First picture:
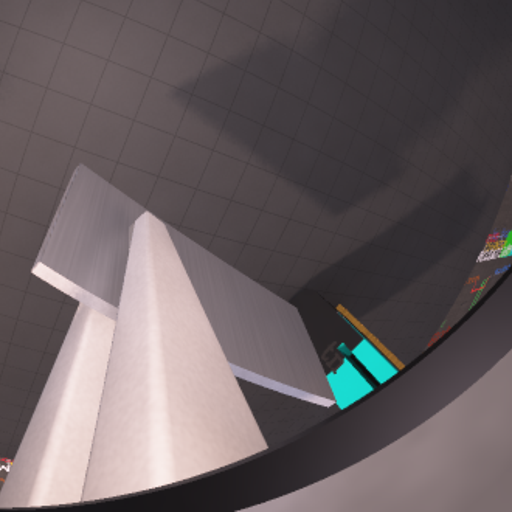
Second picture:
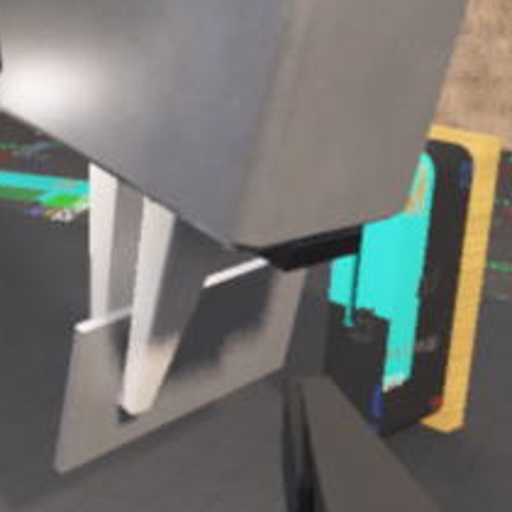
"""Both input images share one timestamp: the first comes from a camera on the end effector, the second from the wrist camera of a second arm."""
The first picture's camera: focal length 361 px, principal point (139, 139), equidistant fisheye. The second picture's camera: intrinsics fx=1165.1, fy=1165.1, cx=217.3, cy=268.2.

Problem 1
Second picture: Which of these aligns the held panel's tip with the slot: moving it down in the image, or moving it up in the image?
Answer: up
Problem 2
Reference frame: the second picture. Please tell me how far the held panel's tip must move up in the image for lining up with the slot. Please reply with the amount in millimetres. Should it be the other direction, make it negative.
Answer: 6.9
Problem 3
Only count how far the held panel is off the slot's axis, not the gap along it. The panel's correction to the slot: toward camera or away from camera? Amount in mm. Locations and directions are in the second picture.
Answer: Away from camera, 1.3 mm.
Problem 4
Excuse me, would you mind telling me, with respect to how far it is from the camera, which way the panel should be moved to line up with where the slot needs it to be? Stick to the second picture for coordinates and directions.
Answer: Farther from the camera
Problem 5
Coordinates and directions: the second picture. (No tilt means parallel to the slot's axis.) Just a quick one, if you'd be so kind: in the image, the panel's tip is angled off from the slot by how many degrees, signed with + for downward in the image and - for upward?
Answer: -5°
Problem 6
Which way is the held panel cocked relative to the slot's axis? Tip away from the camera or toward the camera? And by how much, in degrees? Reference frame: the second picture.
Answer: away, 2°
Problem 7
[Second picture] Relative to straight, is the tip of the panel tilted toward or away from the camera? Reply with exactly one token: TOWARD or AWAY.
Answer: AWAY
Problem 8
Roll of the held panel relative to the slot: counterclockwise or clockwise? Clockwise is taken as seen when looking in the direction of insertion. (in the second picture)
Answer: clockwise
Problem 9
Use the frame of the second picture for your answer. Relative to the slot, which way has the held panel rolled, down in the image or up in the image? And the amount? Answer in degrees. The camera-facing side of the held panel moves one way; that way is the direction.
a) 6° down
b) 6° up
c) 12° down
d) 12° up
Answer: c
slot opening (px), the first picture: (368, 376)
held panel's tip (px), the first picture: (312, 353)
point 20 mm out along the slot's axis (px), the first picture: (348, 365)
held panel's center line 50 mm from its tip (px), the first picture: (189, 287)
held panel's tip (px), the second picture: (293, 305)
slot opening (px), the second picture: (355, 264)
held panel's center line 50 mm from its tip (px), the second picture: (170, 358)
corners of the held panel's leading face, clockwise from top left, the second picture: (304, 242), (312, 246), (282, 366), (274, 361)
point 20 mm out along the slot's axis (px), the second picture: (313, 274)
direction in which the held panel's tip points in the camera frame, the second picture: [0.64, -0.23, 0.73]
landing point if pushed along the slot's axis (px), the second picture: (365, 286)
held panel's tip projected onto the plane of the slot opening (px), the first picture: (351, 375)
